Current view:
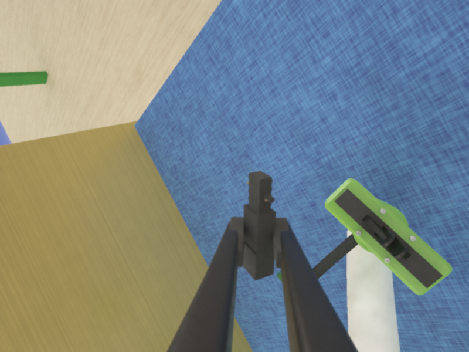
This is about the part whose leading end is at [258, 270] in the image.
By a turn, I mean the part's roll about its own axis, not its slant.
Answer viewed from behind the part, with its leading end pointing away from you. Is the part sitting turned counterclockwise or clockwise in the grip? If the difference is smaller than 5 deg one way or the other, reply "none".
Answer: counterclockwise
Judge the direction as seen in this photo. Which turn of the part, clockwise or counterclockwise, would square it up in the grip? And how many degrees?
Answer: clockwise, 30 deg
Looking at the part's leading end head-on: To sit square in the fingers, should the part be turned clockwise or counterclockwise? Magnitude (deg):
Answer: counterclockwise, 30 deg
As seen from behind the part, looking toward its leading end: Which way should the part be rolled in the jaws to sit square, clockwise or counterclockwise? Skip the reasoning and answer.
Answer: clockwise
